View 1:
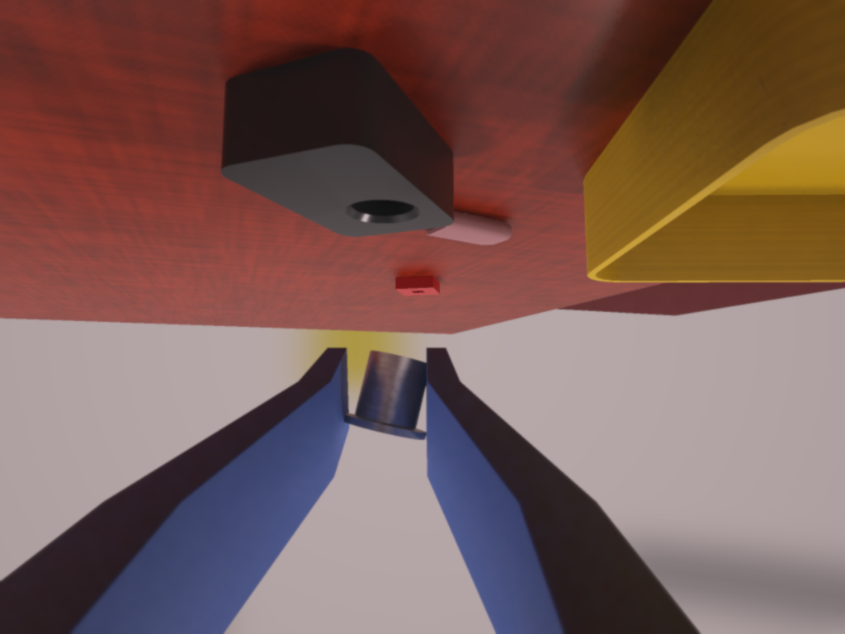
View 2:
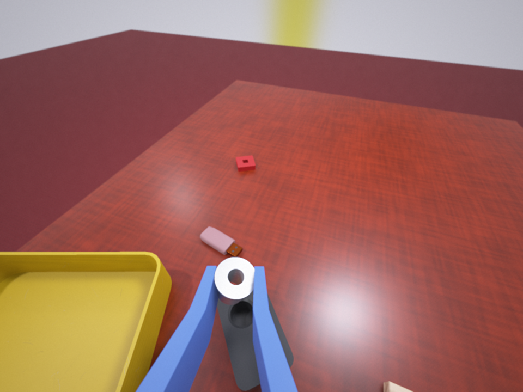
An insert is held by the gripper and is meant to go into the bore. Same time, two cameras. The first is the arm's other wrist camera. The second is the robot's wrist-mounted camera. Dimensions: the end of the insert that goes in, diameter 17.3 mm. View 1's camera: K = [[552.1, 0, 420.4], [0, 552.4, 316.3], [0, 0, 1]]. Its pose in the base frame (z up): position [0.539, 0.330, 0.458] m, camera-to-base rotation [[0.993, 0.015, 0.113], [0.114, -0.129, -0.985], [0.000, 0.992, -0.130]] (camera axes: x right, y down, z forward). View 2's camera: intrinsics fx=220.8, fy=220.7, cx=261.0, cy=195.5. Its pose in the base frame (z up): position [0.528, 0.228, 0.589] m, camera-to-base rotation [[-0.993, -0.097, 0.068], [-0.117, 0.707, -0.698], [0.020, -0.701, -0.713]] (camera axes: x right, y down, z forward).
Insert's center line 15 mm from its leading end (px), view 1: (387,410)
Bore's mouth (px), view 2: (242,312)
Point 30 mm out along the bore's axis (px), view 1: (381,315)
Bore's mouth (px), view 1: (382,212)
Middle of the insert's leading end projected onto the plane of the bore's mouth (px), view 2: (235,311)
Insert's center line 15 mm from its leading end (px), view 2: (234,280)
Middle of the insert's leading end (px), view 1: (400,357)
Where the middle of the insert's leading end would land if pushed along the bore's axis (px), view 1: (401,212)
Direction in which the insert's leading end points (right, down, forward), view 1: [0.23, -0.96, 0.14]
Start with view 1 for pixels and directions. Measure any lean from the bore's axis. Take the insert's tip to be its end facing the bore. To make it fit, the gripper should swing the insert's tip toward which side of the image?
Left
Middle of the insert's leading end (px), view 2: (230,290)
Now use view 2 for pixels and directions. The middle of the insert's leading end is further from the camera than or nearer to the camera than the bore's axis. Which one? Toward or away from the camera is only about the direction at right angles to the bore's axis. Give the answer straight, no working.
Further
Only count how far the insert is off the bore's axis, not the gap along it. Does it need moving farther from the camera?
No.
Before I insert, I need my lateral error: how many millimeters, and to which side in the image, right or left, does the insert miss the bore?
5.0 mm, left
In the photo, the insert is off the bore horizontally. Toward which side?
The left side
